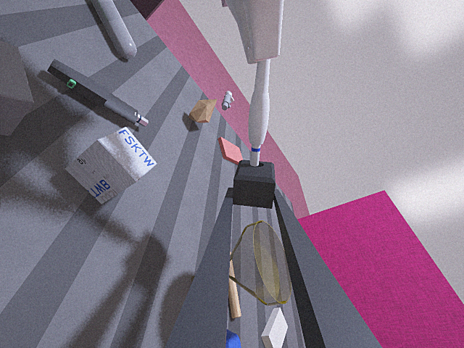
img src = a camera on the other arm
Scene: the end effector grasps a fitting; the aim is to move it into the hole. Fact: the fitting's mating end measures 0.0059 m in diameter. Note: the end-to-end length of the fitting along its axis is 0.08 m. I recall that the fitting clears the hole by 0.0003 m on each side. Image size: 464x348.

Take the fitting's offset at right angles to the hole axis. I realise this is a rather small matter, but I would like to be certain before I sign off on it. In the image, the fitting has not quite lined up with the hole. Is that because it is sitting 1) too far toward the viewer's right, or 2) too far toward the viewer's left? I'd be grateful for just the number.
2
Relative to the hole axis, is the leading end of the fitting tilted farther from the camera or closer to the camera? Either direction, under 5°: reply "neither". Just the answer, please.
neither
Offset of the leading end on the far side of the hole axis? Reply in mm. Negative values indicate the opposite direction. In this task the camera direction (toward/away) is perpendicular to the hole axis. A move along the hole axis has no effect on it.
-1
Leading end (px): (254, 164)
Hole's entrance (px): (258, 164)
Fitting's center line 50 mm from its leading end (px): (261, 86)
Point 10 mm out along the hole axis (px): (260, 150)
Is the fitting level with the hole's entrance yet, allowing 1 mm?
Yes
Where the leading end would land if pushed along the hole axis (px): (254, 164)
